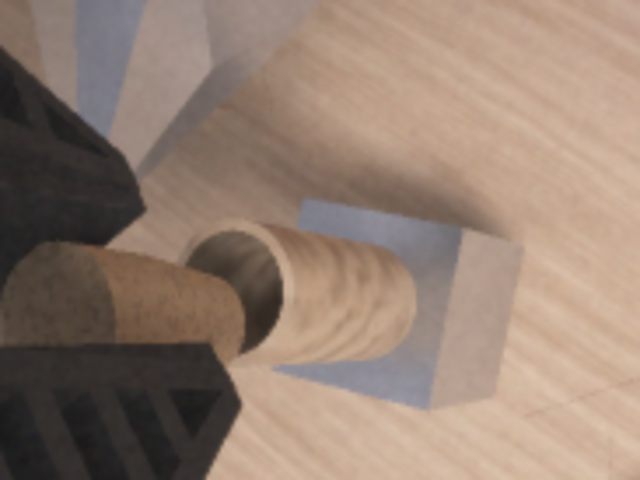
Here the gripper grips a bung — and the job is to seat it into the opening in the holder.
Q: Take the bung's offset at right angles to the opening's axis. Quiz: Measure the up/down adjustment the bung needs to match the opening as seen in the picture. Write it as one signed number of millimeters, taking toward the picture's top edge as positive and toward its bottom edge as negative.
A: +3.6 mm
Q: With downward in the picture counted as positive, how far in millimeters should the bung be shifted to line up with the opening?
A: -3.6 mm
